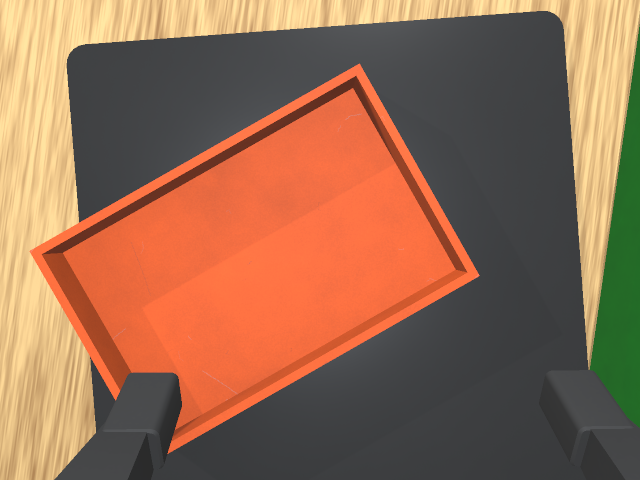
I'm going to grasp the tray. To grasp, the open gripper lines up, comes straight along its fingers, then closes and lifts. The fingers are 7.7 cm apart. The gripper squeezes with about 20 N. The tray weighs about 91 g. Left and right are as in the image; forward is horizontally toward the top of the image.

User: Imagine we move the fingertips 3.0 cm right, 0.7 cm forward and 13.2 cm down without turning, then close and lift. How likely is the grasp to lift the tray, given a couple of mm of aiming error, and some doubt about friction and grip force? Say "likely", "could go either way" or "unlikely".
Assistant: could go either way

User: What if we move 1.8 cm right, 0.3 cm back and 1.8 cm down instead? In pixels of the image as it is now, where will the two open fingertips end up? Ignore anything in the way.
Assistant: (271, 380) and (583, 379)

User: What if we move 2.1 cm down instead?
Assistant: (201, 366) and (506, 364)

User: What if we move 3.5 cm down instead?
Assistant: (212, 352) and (488, 351)
